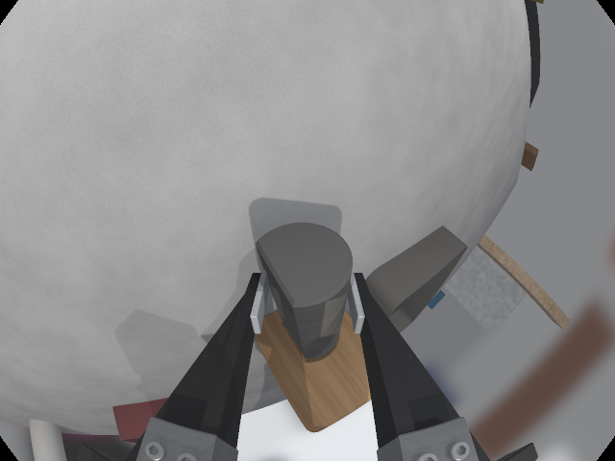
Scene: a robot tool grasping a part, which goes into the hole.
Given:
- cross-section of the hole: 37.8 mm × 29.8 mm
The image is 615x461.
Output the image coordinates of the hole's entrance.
(308, 333)
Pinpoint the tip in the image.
(308, 329)
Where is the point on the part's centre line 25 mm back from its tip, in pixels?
(305, 312)
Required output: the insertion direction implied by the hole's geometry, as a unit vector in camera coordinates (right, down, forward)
[0.04, 0.71, 0.70]
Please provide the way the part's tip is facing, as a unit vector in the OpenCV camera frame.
[0.05, 0.71, 0.70]
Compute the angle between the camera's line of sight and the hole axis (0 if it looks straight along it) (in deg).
20°
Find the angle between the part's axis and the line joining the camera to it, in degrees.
21°
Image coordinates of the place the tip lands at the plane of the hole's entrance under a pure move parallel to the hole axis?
(308, 335)
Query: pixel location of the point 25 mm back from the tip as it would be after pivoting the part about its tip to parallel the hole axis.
(306, 312)
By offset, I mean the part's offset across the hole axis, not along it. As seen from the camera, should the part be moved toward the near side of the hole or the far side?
far
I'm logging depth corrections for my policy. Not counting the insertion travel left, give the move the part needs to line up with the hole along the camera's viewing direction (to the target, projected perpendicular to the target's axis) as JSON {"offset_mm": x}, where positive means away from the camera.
{"offset_mm": 1.4}
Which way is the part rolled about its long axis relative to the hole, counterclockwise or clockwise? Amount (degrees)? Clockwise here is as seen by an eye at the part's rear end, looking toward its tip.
0°
